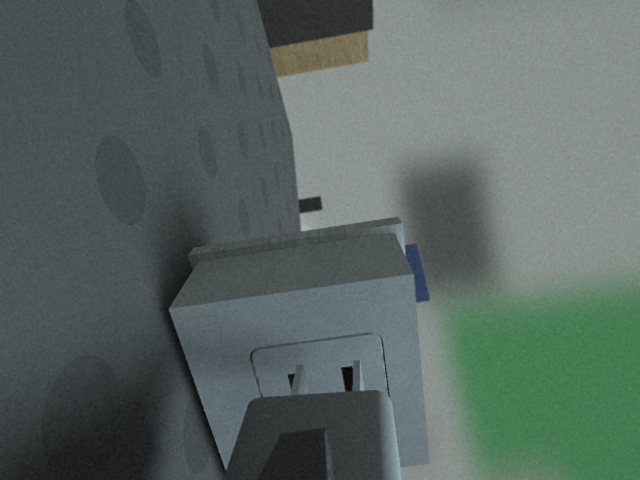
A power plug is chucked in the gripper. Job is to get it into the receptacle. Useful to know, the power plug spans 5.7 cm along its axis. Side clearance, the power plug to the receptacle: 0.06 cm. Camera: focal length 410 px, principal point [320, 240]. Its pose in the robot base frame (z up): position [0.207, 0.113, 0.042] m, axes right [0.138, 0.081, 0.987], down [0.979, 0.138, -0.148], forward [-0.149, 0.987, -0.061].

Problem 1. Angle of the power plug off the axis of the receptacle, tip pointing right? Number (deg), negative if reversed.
5
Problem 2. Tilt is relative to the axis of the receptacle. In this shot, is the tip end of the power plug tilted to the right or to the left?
It's tilted to the right.
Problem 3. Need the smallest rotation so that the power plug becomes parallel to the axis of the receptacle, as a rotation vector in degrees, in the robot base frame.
[-4, -3, 1]
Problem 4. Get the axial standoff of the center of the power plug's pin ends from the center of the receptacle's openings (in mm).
3.2 mm
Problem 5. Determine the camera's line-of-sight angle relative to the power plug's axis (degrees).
41°
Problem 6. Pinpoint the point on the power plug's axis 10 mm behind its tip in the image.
[327, 406]
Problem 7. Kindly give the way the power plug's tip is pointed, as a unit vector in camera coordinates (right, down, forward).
[0.09, -0.38, 0.92]
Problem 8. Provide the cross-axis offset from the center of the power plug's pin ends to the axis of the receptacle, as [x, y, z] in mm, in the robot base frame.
[4.5, 2.7, -2.7]
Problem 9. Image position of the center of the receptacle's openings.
[322, 382]
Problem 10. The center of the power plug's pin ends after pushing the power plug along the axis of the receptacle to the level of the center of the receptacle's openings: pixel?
[330, 363]
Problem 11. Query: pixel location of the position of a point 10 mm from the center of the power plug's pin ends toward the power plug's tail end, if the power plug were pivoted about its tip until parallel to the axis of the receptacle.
[331, 406]
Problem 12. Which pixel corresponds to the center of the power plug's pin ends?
[330, 372]
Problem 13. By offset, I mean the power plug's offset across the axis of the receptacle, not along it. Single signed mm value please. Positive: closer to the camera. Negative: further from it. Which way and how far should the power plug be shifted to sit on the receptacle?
-5.6
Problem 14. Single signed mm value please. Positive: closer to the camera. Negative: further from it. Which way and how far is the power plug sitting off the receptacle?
5.6
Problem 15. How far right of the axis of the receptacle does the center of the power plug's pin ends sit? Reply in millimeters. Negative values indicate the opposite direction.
2.0
